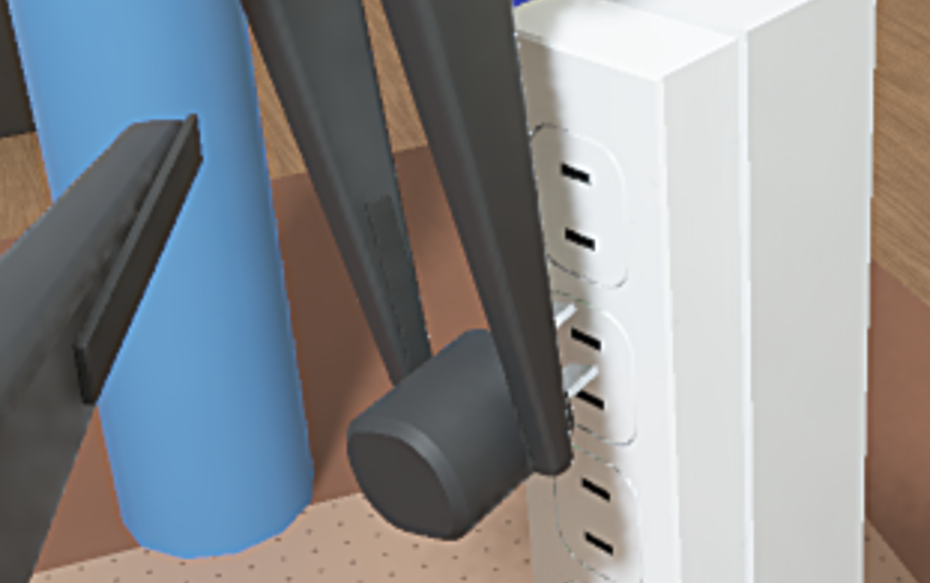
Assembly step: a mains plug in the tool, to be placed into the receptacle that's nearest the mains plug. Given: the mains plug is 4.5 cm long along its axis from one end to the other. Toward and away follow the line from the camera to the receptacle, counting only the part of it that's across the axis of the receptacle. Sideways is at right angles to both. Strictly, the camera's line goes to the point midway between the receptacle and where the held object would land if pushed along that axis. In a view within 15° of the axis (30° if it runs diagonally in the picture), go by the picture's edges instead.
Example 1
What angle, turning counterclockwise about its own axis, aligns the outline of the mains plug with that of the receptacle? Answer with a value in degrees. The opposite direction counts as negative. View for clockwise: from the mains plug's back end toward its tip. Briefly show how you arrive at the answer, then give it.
Across its tip, its midline runs from [561, 301] to [586, 370]
Matched to the receptacle, that would run from [569, 303] to [578, 368]
So it's rolled about 15° counterclockwise
Answer: -15
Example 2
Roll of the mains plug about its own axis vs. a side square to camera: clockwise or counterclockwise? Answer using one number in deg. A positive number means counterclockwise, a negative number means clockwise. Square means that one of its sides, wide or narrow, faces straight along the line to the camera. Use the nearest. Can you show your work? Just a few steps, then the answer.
Across its tip, its midline runs from [561, 301] to [586, 370]
Square to the camera, that would run from [547, 305] to [599, 367]
So it's rolled about 32° clockwise
Answer: -32
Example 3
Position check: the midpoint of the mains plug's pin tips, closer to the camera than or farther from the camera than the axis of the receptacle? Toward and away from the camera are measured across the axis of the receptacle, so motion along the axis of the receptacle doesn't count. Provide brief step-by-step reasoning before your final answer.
Tip at [573, 336], receptacle at [587, 369]
Gap along the axis ≈ 2.7 mm
Pushed straight in, it lands at [584, 329]
Its miss has a component of 17.8 px closer to the camera
Scale that way ≈ 3.29 px/mm
Offset = 17.8 / 3.29 = 5.4 mm
Answer: Closer
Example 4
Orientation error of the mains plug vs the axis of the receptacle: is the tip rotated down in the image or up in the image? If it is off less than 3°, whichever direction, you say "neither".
Up
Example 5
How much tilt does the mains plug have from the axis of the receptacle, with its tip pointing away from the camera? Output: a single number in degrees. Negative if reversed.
1
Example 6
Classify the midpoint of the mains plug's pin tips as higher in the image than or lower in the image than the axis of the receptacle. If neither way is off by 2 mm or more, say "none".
Higher
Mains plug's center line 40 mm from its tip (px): [422, 465]
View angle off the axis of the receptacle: 54°
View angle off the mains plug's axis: 53°
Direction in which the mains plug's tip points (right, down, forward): [0.61, -0.44, 0.66]
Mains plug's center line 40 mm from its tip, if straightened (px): [402, 441]
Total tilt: 7°
